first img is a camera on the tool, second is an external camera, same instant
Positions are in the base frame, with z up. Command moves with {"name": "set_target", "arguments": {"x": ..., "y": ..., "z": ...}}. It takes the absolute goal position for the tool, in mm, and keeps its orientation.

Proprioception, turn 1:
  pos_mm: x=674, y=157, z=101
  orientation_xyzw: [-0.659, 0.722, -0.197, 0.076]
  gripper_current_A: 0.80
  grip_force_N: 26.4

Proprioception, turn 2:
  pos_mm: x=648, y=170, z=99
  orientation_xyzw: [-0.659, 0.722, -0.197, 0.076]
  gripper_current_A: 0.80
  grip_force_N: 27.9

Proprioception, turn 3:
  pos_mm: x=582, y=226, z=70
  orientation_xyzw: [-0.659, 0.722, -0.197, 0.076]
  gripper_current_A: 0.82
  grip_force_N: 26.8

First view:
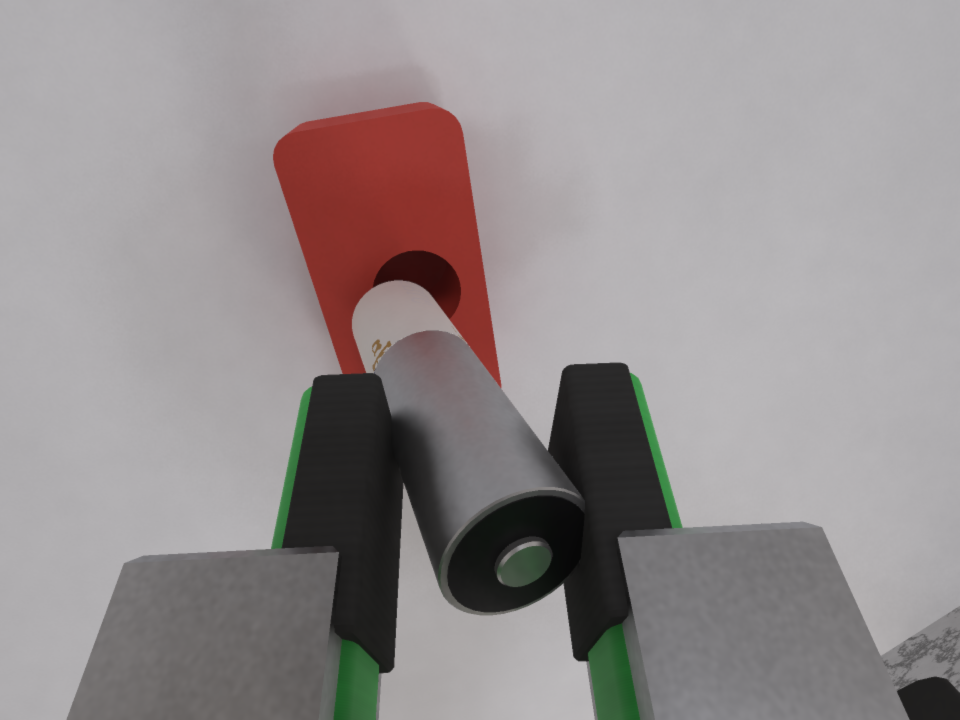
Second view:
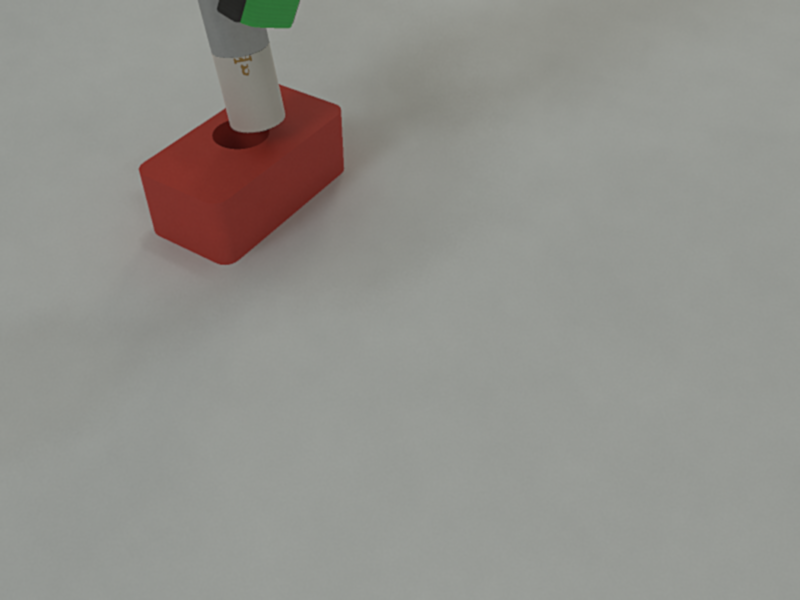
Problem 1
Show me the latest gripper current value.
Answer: 0.82 A

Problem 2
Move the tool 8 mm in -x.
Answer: {"name": "set_target", "arguments": {"x": 574, "y": 226, "z": 70}}

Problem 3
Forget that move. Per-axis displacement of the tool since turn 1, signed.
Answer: x=-92, y=69, z=-31

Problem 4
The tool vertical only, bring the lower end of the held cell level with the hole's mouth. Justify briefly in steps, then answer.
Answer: Now at x=582, y=226, z=70
Move by x=0, y=0, z=-5
x: 582 + 0 = 582
y: 226 + 0 = 226
z: 70 - 5 = 65
Answer: {"name": "set_target", "arguments": {"x": 582, "y": 226, "z": 65}}
